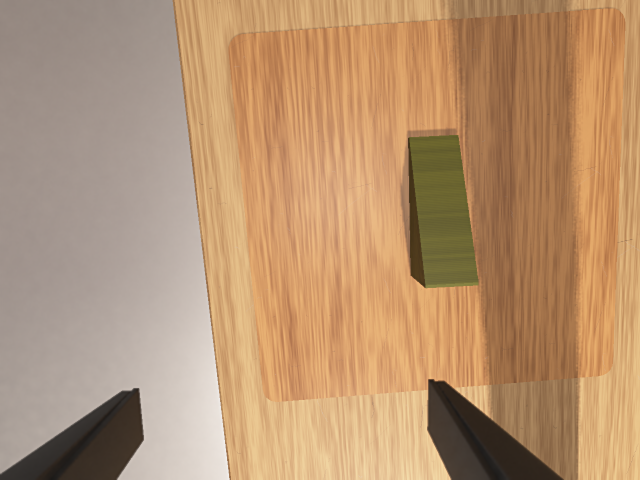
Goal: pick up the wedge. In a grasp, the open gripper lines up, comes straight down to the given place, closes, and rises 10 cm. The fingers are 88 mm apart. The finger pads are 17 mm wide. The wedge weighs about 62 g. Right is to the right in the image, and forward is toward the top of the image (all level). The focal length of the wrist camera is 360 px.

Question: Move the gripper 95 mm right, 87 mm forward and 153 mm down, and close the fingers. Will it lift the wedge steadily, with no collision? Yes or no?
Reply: Yes
